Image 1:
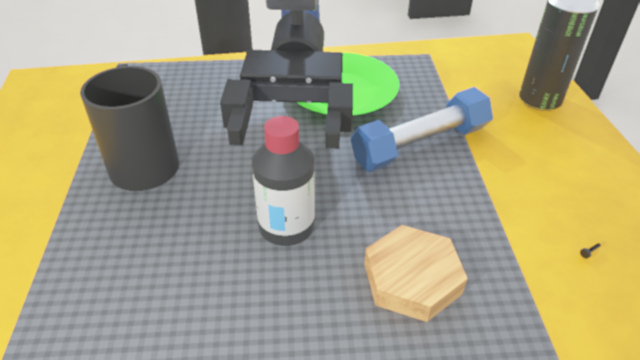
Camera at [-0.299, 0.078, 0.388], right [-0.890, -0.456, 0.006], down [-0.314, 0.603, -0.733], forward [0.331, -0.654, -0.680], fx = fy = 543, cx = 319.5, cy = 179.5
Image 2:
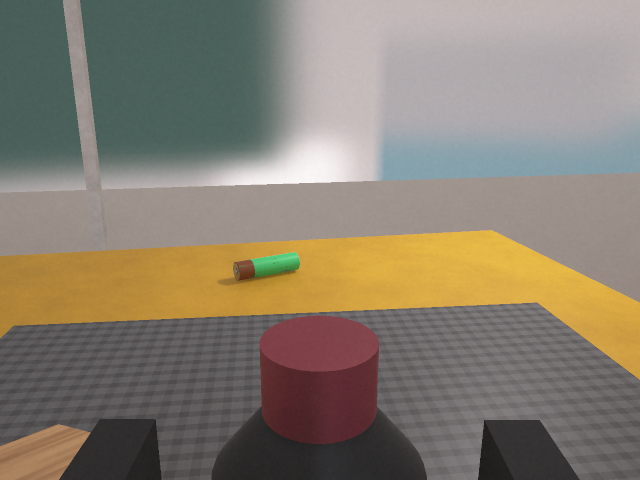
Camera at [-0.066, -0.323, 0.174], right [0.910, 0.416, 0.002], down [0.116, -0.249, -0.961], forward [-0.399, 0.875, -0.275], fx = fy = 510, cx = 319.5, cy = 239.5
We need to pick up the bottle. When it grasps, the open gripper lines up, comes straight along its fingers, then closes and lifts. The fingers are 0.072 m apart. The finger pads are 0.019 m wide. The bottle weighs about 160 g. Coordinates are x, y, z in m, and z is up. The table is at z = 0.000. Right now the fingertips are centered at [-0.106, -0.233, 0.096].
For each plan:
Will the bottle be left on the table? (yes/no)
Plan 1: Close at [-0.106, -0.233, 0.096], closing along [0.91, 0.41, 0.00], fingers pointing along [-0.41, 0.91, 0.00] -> yes
